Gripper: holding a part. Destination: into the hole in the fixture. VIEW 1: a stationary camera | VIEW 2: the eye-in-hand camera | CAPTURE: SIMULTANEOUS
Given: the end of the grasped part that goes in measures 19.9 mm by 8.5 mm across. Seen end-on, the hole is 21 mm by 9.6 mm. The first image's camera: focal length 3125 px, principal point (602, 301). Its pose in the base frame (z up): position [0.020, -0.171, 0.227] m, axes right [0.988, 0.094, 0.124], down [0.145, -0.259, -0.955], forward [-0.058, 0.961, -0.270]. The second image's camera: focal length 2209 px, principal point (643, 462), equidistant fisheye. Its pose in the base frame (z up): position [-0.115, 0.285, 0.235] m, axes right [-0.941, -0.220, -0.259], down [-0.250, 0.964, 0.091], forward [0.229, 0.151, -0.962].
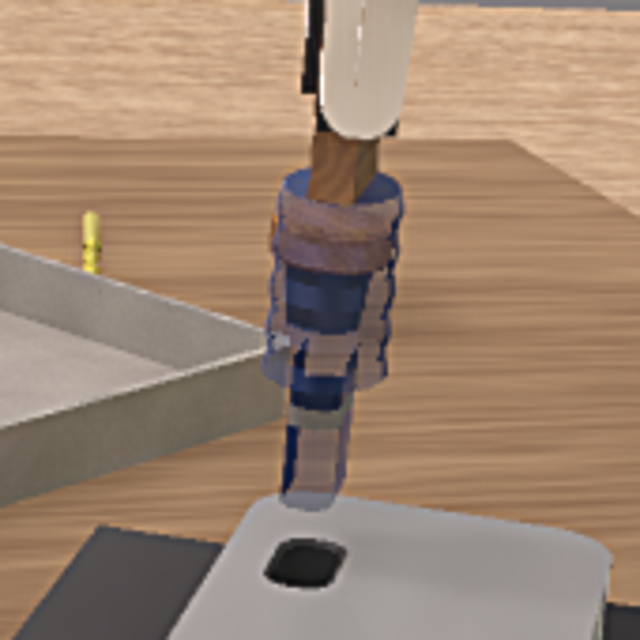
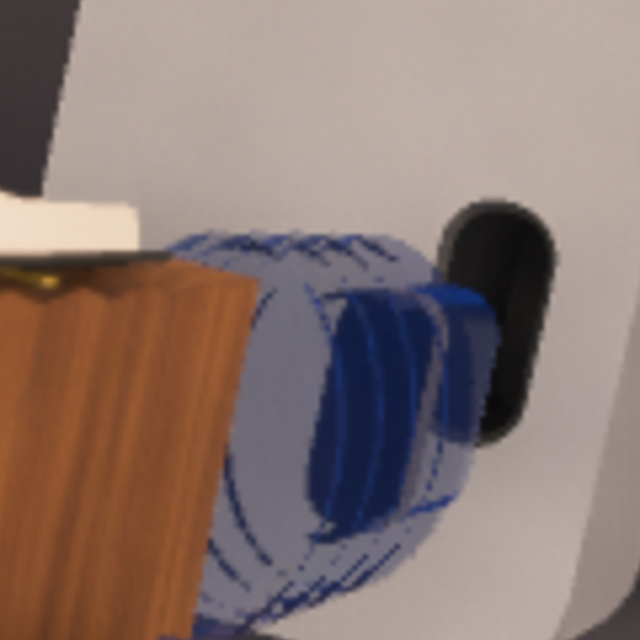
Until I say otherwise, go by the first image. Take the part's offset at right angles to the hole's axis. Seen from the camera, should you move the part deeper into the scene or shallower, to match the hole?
Shallower

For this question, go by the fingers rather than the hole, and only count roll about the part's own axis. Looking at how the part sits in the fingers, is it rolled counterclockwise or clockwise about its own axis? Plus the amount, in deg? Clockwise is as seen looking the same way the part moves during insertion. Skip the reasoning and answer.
clockwise, 16°
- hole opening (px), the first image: (306, 562)
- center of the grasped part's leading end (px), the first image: (312, 491)
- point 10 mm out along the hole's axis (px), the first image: (312, 505)
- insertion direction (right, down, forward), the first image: [-0.12, 0.95, 0.27]
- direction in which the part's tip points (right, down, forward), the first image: [-0.12, 0.96, 0.27]
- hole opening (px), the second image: (482, 323)
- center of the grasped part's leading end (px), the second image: (440, 396)
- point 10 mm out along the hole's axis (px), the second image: (445, 327)
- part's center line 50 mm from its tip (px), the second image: (190, 445)
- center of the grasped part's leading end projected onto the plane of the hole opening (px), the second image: (478, 390)
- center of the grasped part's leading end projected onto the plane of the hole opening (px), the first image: (306, 549)

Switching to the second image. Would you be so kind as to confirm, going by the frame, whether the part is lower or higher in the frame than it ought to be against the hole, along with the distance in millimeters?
Lower, 6 mm

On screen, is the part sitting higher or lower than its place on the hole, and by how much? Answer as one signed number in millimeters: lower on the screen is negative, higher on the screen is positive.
-6 mm

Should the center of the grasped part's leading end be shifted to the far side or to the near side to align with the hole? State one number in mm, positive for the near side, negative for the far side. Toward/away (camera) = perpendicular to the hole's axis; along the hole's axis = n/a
1

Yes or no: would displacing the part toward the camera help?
Yes
